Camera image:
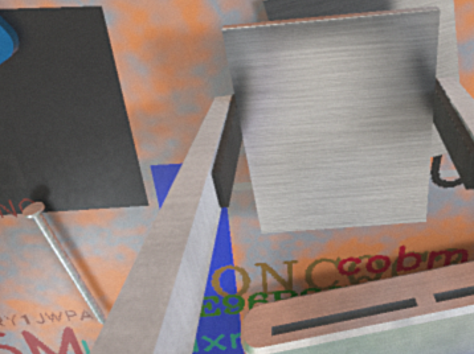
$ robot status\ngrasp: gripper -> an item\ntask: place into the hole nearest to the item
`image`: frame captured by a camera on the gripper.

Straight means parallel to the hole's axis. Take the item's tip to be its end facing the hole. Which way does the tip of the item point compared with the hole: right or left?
Left

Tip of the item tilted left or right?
Left

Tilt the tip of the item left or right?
Right

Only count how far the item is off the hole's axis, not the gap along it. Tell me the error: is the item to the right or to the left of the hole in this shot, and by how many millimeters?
To the right, 6.6 millimeters

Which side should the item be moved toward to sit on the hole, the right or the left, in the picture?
left

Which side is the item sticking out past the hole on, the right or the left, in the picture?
right

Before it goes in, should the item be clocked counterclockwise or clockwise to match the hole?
counterclockwise

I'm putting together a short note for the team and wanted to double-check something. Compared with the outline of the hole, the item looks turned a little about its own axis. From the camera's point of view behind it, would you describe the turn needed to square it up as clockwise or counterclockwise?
Counterclockwise

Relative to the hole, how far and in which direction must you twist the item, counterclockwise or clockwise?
Twist it 5° counterclockwise.

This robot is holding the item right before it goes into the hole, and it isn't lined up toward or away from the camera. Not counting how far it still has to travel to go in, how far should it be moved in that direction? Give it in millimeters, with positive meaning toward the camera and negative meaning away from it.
+4.4 mm

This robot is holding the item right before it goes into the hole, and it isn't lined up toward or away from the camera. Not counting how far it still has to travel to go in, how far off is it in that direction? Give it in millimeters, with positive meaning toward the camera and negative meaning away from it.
-4.4 mm

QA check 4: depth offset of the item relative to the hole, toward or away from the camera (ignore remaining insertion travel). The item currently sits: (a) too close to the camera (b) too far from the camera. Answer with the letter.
b
